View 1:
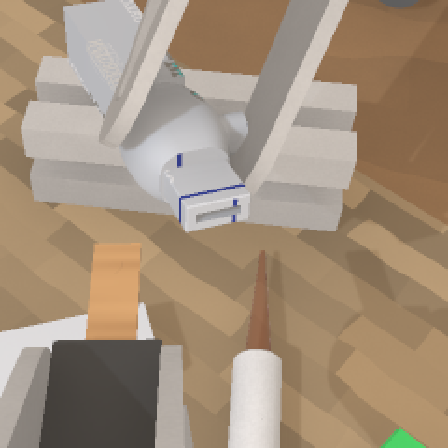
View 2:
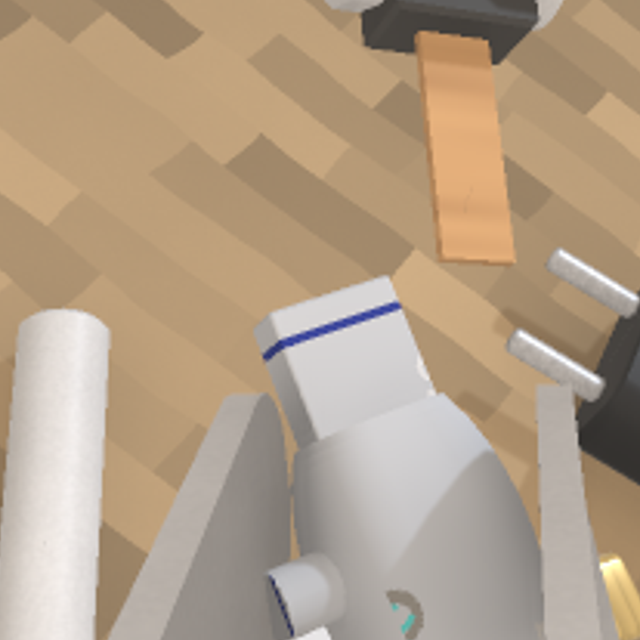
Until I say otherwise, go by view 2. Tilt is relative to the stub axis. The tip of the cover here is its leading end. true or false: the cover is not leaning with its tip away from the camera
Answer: true

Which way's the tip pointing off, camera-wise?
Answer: Toward the camera.

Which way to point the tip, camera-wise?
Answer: Away from the camera.

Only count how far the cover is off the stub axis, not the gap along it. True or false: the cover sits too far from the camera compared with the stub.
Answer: False

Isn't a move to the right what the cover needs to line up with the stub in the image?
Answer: Yes

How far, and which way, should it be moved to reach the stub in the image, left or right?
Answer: 14.7 mm right

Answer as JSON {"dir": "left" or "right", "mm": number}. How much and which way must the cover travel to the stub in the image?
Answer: {"dir": "right", "mm": 14.7}

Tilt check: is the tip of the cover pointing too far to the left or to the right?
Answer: left
